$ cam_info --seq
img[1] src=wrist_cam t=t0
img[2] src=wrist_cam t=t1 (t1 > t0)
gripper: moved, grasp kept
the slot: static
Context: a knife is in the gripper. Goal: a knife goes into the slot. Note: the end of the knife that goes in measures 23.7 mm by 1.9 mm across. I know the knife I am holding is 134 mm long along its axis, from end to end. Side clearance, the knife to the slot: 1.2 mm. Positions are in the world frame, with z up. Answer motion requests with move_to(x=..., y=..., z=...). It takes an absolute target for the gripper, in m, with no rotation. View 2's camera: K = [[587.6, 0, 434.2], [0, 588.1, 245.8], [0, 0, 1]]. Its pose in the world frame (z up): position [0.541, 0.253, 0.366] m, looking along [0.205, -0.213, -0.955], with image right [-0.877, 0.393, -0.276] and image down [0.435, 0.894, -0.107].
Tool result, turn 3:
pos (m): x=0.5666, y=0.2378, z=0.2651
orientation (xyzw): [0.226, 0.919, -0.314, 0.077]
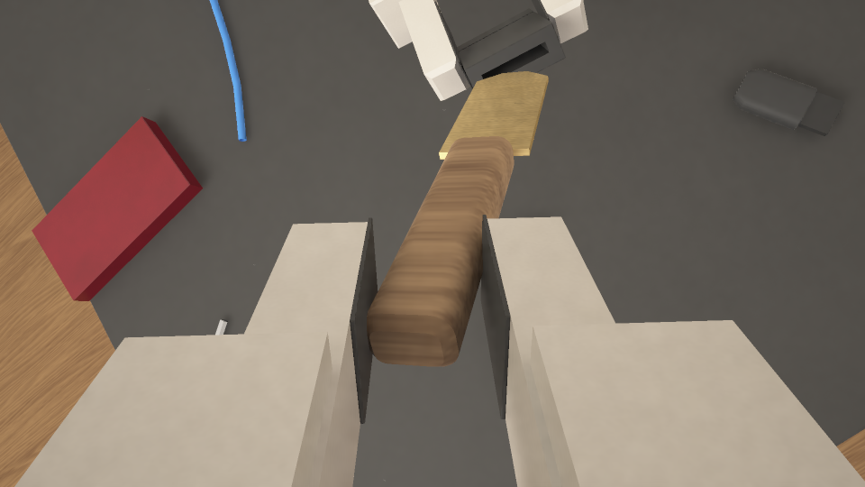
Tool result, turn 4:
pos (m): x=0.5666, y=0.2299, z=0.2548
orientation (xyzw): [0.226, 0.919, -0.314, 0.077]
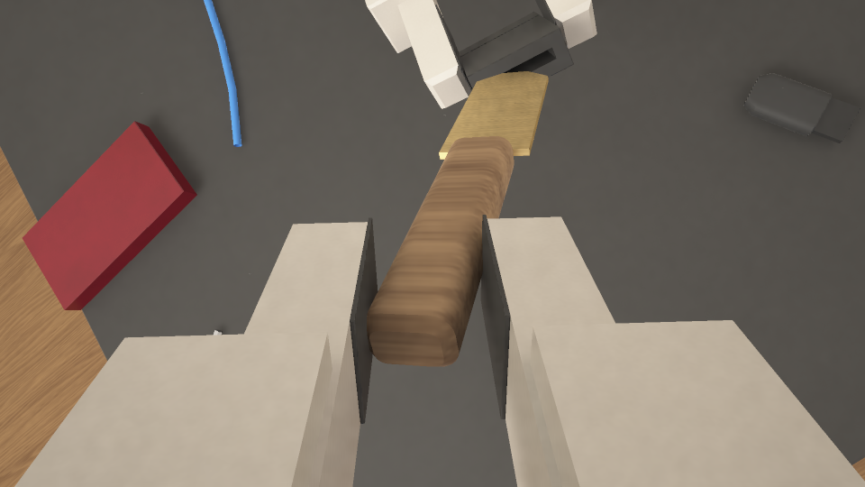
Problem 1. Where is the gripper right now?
x=0.5666, y=0.2299, z=0.2548
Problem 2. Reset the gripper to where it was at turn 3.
move_to(x=0.5666, y=0.2378, z=0.2651)
